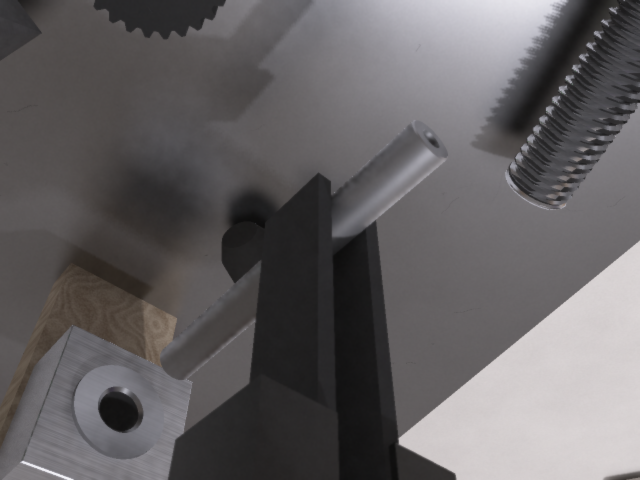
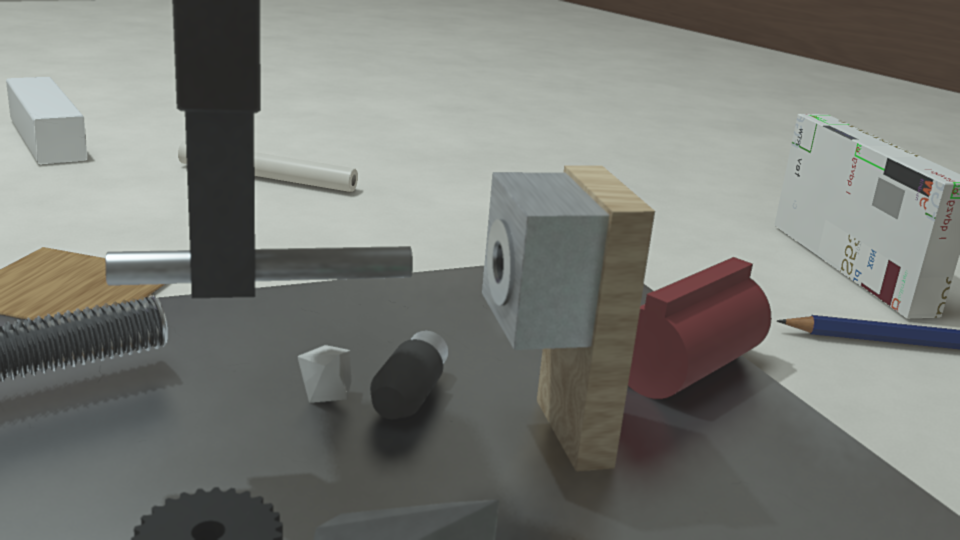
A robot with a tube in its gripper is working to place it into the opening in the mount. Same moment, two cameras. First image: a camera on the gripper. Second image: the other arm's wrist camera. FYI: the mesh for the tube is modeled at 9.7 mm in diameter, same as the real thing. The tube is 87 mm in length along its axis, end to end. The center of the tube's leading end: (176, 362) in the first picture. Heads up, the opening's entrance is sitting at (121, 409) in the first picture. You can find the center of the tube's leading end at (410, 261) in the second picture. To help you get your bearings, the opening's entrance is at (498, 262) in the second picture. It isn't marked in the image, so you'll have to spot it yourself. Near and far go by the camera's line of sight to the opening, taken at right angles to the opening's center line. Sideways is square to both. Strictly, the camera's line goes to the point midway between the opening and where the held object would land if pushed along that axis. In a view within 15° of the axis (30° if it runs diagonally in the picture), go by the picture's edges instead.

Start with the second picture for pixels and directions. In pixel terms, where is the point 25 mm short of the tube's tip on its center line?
(328, 263)
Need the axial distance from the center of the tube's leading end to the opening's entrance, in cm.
2.8 cm
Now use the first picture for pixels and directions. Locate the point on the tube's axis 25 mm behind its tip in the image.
(235, 311)
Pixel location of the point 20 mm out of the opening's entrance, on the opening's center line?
(160, 375)
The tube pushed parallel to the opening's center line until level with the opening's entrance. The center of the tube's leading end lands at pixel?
(120, 411)
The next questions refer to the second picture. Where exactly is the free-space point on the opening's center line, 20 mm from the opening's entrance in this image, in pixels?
(435, 263)
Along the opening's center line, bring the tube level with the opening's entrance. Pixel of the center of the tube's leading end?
(498, 259)
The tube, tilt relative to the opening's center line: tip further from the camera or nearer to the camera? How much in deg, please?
0°
